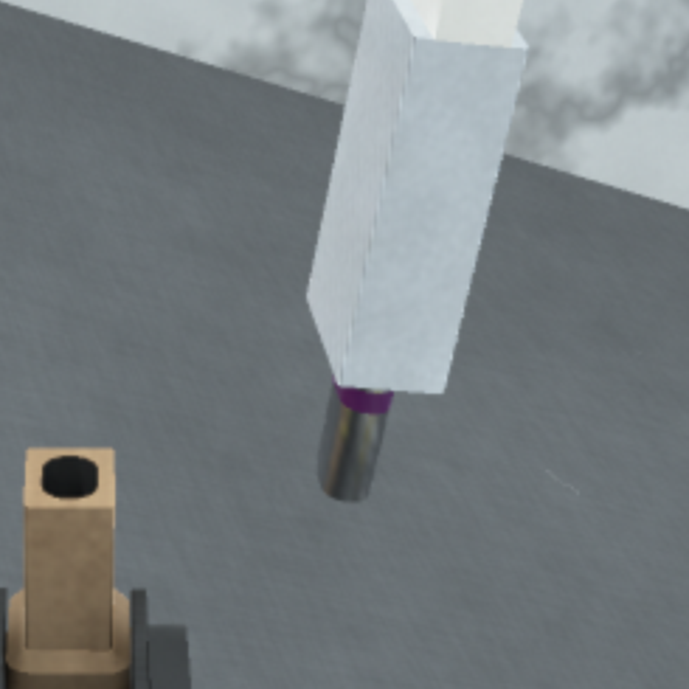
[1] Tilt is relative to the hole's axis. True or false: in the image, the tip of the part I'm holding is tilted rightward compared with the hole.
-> False
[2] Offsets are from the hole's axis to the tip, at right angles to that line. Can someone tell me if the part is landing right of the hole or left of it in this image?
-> It's landing right of it.
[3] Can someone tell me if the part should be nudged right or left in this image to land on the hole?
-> It should be nudged left.
